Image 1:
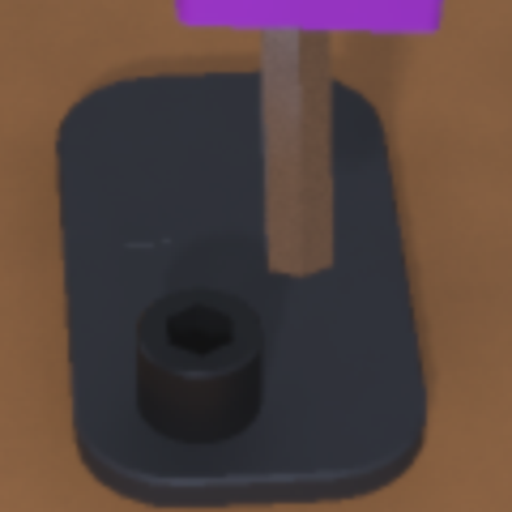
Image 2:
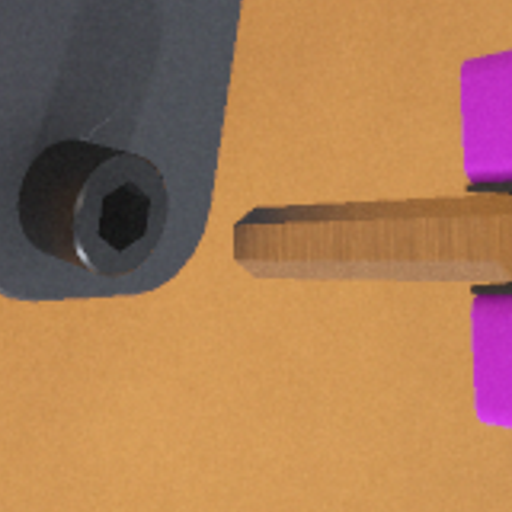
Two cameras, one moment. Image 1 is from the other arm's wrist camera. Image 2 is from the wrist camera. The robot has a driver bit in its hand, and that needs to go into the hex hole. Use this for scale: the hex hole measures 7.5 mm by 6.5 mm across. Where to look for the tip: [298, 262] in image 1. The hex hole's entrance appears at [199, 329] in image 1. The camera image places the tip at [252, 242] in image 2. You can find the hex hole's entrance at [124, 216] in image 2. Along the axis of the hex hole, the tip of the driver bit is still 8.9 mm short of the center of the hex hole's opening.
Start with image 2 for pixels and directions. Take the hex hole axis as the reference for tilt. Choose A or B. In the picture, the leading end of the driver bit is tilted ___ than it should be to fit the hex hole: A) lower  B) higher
A
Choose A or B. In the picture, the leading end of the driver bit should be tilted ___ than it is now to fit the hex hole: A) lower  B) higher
B
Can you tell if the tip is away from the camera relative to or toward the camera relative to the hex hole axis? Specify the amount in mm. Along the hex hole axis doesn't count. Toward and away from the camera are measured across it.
9 mm away
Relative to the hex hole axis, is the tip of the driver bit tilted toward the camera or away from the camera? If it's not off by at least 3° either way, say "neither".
Away
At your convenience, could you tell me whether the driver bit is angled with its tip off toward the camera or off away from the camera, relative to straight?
Away
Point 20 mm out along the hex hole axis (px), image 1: [201, 171]
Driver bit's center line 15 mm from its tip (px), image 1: [296, 118]
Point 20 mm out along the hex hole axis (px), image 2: [277, 264]
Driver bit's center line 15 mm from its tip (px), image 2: [378, 240]
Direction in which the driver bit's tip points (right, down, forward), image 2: [-0.63, 0.07, 0.77]
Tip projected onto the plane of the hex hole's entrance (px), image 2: [189, 223]
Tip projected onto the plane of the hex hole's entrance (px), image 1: [295, 331]
